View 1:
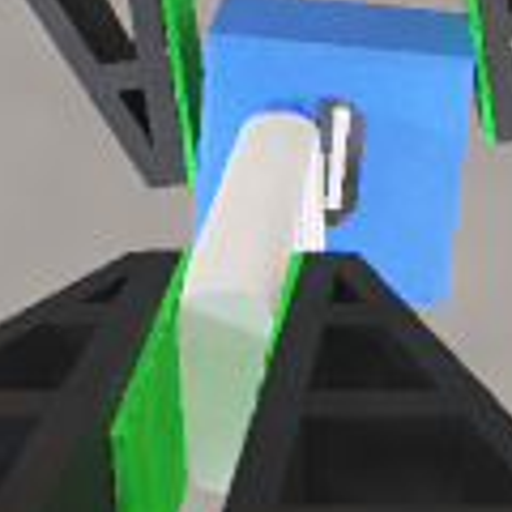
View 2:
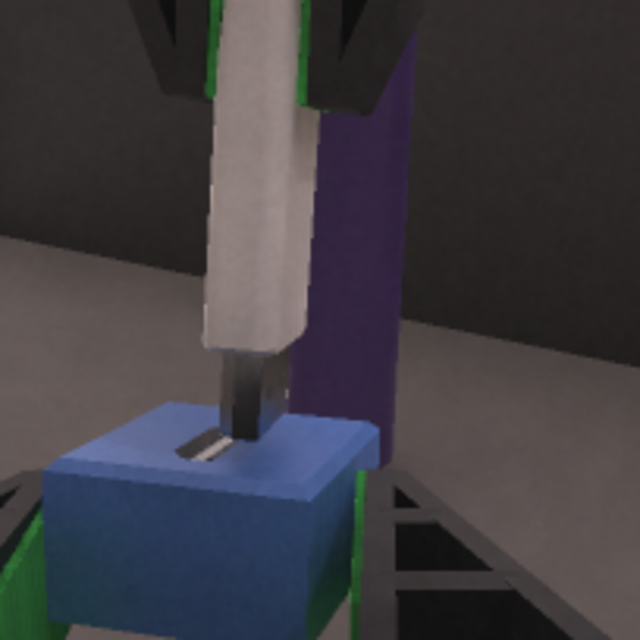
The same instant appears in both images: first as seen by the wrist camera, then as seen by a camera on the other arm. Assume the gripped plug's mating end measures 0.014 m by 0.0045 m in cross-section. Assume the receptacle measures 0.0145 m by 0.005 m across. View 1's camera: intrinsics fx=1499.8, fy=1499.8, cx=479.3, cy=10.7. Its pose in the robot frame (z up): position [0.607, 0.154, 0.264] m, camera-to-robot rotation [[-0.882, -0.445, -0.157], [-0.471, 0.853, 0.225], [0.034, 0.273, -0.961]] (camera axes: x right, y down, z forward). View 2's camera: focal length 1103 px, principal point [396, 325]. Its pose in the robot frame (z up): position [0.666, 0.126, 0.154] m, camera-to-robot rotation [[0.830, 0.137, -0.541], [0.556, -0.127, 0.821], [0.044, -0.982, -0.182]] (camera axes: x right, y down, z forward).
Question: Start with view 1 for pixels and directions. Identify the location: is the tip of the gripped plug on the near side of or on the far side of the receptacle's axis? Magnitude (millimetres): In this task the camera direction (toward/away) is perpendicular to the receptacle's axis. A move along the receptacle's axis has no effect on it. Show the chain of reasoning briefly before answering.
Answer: View 1: tip at [294, 163], receptacle at [337, 163]
View 2: tip at [251, 424], receptacle at [214, 441]
Let g be the gap along the axis, d the offset away from view 1's camera, and s the offset to the right in view 1
s ≈ -4.3 mm
In view 1 it looks 0.6 mm out along the axis: 0.4 g + 0.92 d + 0.03 s = 0.6
In view 2 it looks 1.7 mm out along the axis: 0.97 g + 0.24 d + 0.11 s = 1.7
Solving: g = 2.3 mm, d = -0.2 mm
Final answer: Near side, 0.2 mm

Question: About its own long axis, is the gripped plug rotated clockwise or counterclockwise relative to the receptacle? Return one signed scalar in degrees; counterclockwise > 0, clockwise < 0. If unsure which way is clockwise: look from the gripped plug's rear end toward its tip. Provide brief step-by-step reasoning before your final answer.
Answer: Across its tip, its midline runs from [272, 163] to [316, 163]
Matched to the receptacle, that would run from [272, 160] to [316, 165]
So it's rolled about 7° counterclockwise
Final answer: 7

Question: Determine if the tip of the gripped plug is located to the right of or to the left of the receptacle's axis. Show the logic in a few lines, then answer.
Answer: Tip at [294, 163], receptacle at [337, 163]
Gap along the axis ≈ 2.3 mm
Pushed straight in, it lands at [296, 154]
Its miss has a component of 41.7 px left
Scale that way ≈ 9.76 px/mm
Offset = 41.7 / 9.76 = 4.3 mm
Final answer: Left

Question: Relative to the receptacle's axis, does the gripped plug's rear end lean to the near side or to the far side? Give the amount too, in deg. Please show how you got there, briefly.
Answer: If it were straight, the gripped plug would be seen about 24° from end-on
It's seen about 25° from end-on
Its rear end leans 25 - 24 = 1° to the far side, so its tip points to the near side
Final answer: Far side, 1 degree

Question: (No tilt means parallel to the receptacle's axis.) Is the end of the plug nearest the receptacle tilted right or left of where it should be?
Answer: right

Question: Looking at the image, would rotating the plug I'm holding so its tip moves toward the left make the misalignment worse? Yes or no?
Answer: No
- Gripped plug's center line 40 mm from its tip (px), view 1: [233, 375]
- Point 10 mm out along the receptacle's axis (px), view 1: [331, 203]
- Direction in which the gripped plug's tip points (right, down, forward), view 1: [0.00, -0.31, 0.95]
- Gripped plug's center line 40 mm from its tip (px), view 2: [275, 31]
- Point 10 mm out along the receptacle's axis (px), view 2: [216, 348]
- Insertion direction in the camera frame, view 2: [-0.05, 0.99, 0.16]
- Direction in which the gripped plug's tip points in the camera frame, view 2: [-0.08, 0.99, 0.15]
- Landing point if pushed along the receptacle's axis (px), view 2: [251, 446]
